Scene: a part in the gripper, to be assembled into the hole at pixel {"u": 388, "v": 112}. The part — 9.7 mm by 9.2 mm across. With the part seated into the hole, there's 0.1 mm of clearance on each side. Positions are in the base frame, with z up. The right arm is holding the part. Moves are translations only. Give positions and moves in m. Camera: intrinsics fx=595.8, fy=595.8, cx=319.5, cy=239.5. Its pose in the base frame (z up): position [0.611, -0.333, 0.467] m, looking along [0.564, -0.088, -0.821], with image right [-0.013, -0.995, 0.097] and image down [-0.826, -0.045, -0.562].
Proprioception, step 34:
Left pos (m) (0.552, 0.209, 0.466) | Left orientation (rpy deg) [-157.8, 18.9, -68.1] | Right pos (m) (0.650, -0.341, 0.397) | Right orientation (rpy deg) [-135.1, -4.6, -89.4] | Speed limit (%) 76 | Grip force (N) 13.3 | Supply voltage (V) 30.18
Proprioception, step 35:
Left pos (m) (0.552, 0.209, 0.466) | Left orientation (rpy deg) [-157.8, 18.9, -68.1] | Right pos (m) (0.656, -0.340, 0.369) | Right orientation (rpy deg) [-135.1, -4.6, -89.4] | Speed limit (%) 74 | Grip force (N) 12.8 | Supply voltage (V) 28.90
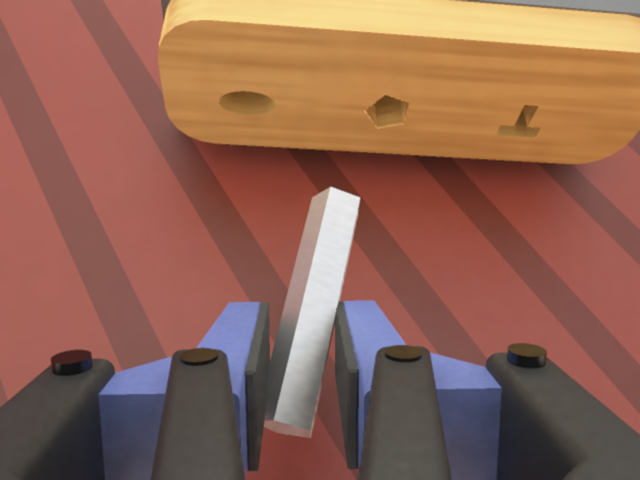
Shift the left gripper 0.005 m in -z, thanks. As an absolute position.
(0.552, 0.209, 0.461)

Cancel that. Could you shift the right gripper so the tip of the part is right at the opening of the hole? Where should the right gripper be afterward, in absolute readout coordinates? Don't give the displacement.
(0.686, -0.353, 0.365)
